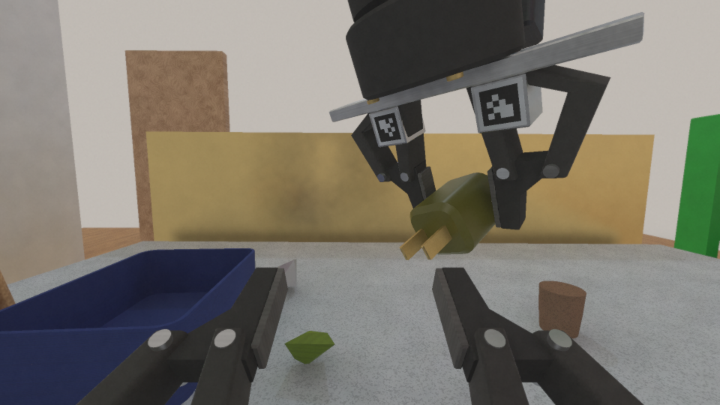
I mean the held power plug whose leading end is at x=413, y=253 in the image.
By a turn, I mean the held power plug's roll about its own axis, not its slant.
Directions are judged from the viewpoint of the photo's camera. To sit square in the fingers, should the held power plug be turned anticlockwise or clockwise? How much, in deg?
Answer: 17° clockwise
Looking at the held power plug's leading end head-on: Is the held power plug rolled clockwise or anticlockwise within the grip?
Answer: Anticlockwise
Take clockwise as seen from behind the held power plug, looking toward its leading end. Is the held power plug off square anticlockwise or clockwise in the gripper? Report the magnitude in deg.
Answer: 17° clockwise
